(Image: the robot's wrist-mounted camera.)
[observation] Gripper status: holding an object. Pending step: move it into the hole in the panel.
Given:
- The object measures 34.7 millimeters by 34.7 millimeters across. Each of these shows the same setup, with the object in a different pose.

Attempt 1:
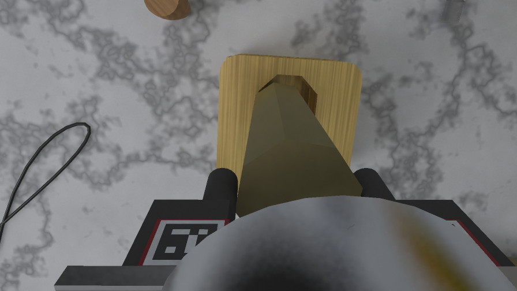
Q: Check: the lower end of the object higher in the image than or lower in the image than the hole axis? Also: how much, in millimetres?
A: 2.9 mm lower
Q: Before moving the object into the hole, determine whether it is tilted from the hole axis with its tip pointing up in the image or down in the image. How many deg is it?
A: 1.0° up
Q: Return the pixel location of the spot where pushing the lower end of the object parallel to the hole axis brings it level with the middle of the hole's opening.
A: (278, 109)

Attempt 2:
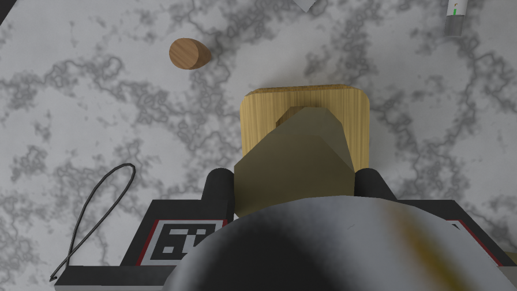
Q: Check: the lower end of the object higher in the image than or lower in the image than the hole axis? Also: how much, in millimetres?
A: 4.6 mm higher
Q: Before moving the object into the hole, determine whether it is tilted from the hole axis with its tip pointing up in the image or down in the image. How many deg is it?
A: 3.6° down
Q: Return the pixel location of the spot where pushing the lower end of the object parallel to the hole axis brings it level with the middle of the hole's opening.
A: (311, 126)

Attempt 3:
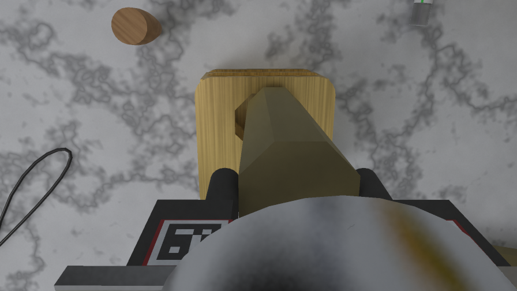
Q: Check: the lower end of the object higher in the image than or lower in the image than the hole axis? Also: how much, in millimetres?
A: 7.1 mm higher
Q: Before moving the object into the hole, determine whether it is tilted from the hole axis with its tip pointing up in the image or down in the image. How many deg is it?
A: 1.8° down
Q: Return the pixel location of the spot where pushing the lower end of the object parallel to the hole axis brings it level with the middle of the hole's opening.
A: (273, 111)

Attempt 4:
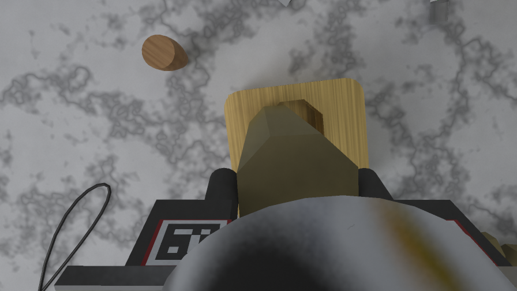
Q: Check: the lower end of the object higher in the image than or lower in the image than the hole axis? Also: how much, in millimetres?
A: 1.1 mm lower
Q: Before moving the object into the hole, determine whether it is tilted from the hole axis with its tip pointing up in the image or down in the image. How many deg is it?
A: 0.4° up
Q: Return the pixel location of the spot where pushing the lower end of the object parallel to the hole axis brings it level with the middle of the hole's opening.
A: (275, 131)

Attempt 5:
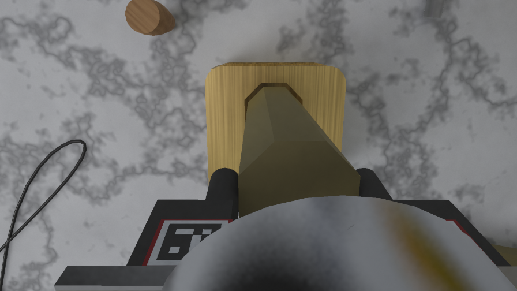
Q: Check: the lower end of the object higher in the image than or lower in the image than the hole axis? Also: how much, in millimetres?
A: 0.0 mm
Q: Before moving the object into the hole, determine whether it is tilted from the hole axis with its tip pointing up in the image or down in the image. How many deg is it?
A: 0.0°
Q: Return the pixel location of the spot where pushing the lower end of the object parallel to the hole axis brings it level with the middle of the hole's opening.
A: (273, 111)

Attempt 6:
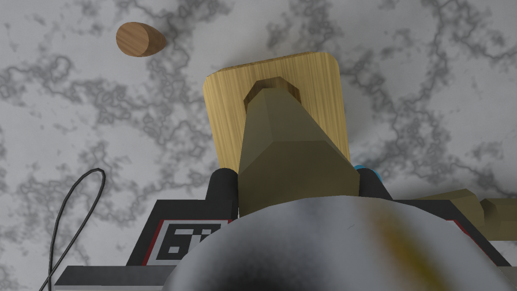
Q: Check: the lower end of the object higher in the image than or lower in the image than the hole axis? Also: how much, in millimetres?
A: 3.1 mm lower
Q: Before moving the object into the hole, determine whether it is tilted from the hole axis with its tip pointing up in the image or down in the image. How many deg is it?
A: 0.0°
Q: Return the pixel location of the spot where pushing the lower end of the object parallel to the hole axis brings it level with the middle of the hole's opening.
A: (273, 111)

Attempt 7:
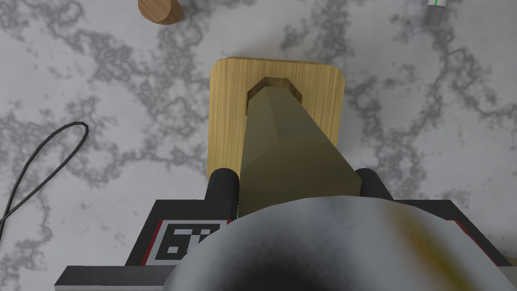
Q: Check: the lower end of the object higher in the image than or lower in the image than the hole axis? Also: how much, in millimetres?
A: 2.3 mm lower
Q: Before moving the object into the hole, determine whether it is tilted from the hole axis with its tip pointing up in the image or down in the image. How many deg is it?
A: 0.0°
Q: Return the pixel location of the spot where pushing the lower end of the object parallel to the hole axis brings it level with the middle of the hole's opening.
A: (272, 108)
